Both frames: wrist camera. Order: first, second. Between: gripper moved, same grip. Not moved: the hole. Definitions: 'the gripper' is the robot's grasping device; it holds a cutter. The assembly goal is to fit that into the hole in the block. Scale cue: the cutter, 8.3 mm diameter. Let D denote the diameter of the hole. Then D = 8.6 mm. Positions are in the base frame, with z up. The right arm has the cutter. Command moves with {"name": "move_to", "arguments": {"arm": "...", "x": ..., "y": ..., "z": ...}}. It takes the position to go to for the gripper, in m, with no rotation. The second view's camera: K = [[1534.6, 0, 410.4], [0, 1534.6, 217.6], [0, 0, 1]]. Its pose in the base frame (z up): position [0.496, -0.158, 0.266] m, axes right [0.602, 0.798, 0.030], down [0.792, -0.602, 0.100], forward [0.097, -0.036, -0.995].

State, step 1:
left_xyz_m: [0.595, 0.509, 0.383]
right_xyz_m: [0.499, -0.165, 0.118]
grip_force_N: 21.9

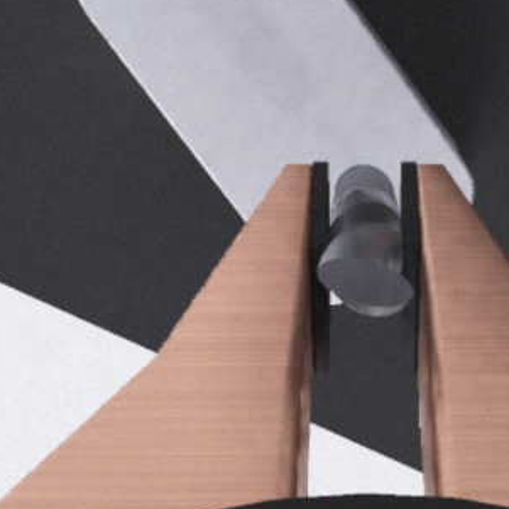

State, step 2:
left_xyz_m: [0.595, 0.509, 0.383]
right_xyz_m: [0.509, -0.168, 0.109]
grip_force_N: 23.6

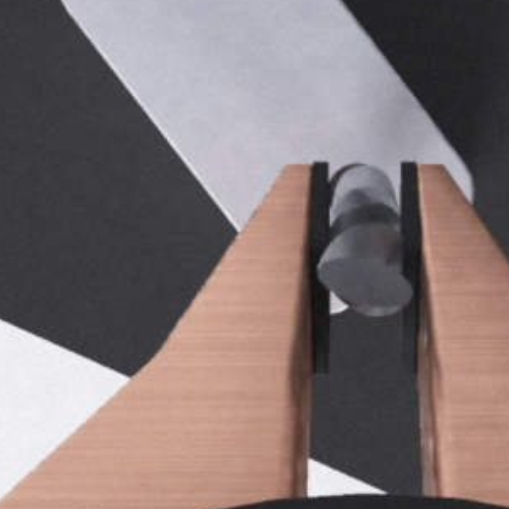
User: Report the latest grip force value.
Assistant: 23.6 N
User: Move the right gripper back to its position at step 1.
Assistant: {"name": "move_to", "arguments": {"arm": "right", "x": 0.499, "y": -0.165, "z": 0.118}}
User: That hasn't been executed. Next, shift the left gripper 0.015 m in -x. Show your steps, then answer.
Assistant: Now at [0.595, 0.509, 0.383]
Move by [-0.015, 0.000, 0.000]
x: 0.595 - 0.015 = 0.580
y: 0.509 + 0.000 = 0.509
z: 0.383 + 0.000 = 0.383
So: {"name": "move_to", "arguments": {"arm": "left", "x": 0.580, "y": 0.509, "z": 0.383}}
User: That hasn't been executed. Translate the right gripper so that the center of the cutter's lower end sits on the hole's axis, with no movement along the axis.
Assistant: {"name": "move_to", "arguments": {"arm": "right", "x": 0.509, "y": -0.169, "z": 0.109}}
